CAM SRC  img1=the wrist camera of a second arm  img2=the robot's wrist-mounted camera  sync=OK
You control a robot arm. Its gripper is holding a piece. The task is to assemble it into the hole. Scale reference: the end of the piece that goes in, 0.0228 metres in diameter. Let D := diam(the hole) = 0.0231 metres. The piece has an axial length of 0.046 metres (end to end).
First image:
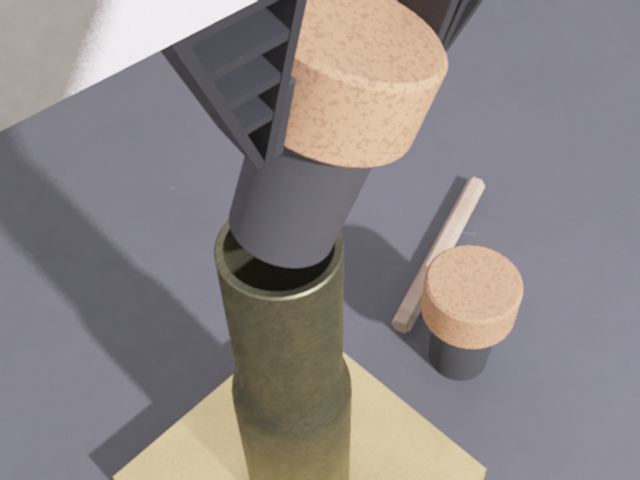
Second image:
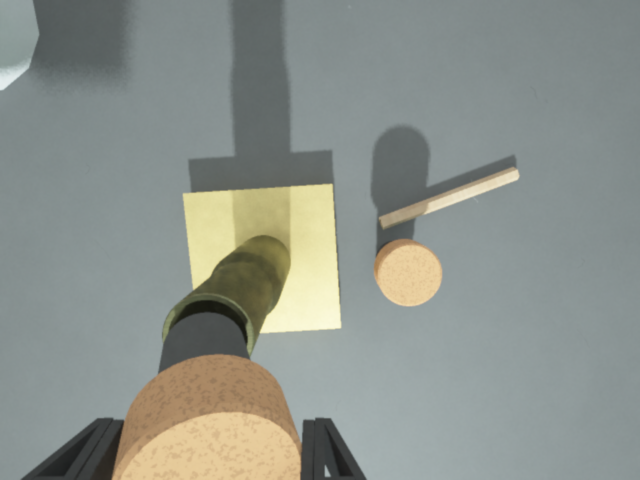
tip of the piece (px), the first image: (281, 227)
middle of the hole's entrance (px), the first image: (278, 245)
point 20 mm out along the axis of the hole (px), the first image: (272, 177)
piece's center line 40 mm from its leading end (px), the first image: (345, 59)
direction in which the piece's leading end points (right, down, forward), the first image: [-0.30, 0.69, 0.66]
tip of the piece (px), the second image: (204, 348)
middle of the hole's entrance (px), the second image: (207, 338)
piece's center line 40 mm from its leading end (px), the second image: (212, 461)
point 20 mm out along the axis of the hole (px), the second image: (184, 370)
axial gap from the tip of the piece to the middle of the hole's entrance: 6 mm
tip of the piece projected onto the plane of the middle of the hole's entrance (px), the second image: (210, 340)
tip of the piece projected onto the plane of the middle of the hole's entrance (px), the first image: (283, 245)
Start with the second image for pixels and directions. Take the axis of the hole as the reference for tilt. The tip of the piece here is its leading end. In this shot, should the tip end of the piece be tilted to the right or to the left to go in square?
It should be tilted to the right.
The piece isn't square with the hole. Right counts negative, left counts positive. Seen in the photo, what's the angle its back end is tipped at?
-17.6°
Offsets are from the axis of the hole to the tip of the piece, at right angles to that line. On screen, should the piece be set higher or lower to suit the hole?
higher
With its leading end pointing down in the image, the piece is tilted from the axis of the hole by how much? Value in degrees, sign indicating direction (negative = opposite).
-7.6
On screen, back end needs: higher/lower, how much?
Higher, 7.6°
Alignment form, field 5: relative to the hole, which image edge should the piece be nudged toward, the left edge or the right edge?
Left edge
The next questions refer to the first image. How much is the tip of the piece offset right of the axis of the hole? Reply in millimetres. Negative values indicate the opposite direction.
1
